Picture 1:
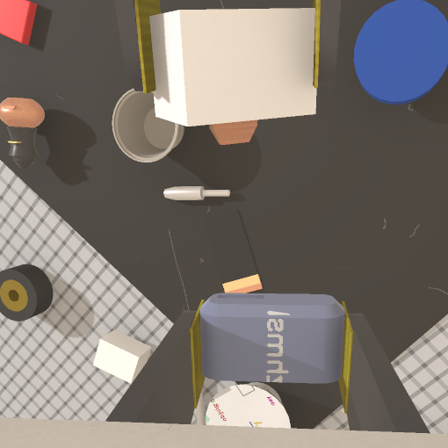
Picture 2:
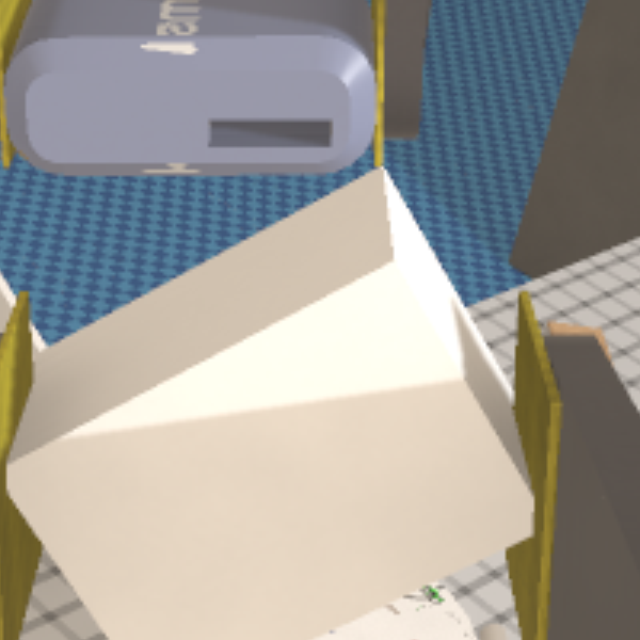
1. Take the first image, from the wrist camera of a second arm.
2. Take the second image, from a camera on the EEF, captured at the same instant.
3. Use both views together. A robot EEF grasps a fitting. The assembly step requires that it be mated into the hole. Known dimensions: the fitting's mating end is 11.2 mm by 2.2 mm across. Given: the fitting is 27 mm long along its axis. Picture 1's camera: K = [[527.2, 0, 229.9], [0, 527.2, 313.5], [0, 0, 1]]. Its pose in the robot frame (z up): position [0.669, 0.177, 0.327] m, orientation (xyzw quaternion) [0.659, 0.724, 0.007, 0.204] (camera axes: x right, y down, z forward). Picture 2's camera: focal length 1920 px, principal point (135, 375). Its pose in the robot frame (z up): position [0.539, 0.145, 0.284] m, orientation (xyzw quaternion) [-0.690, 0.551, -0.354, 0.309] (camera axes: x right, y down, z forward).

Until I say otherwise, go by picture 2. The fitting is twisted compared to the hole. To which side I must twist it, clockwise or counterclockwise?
Clockwise

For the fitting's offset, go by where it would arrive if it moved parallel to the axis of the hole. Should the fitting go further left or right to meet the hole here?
left

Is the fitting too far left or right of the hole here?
right

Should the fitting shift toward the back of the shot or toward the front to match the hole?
Toward the front

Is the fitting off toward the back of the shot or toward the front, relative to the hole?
Toward the back

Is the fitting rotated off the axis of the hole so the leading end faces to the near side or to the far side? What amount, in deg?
far side, 9 degrees

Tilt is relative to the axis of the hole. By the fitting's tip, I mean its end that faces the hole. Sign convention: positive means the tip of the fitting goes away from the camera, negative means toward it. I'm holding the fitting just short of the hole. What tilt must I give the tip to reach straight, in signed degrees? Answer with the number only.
-9

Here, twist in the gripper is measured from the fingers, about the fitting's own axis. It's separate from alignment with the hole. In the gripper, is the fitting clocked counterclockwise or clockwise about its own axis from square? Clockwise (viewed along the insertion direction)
counterclockwise

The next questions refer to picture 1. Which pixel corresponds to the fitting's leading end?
(234, 143)

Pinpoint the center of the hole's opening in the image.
(240, 296)

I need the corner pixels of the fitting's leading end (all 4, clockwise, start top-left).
(219, 144), (246, 141), (249, 142), (221, 145)

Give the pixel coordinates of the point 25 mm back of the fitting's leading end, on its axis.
(230, 21)

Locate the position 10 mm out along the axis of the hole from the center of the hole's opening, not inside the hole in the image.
(240, 257)

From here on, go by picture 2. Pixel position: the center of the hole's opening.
(269, 133)

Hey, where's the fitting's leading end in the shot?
(275, 347)

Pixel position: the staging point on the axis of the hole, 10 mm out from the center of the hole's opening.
(267, 179)

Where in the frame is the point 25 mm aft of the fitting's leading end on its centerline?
(270, 488)

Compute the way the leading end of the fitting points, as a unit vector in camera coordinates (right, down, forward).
[0.08, -0.39, 0.92]

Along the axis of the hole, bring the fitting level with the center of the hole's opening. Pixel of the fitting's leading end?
(284, 148)

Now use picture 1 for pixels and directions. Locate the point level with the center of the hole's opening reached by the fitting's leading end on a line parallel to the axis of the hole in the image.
(235, 294)
